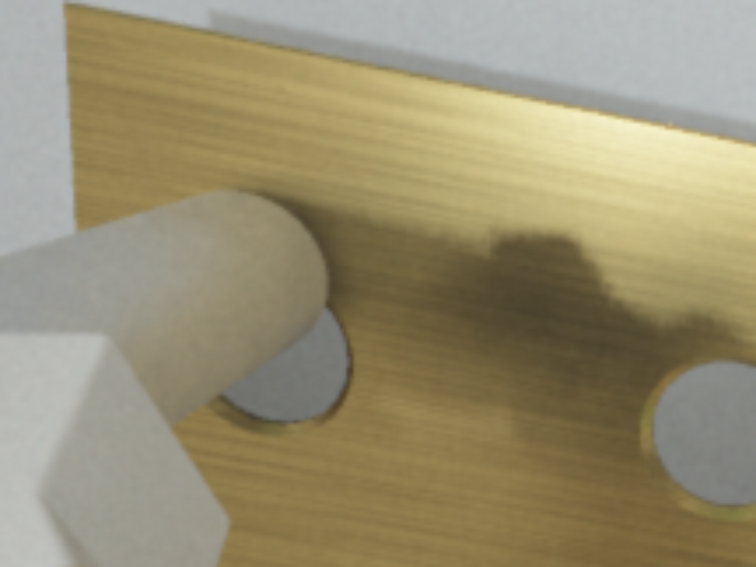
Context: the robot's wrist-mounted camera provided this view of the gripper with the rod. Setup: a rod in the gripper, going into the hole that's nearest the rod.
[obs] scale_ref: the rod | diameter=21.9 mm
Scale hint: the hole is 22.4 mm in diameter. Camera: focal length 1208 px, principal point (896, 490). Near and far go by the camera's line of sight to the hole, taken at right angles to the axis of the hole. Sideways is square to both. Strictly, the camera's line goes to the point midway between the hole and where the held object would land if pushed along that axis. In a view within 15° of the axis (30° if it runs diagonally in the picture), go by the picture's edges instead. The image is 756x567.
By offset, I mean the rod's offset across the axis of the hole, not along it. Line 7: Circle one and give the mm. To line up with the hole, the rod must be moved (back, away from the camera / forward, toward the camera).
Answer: Back, away from the camera, 5.2 mm
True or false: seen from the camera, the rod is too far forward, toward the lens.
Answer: True
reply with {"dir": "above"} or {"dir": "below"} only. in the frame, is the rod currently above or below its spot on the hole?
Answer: {"dir": "above"}
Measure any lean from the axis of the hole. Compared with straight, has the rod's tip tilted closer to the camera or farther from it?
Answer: Farther from the camera.
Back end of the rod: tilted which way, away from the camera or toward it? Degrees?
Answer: Toward the camera, 6°
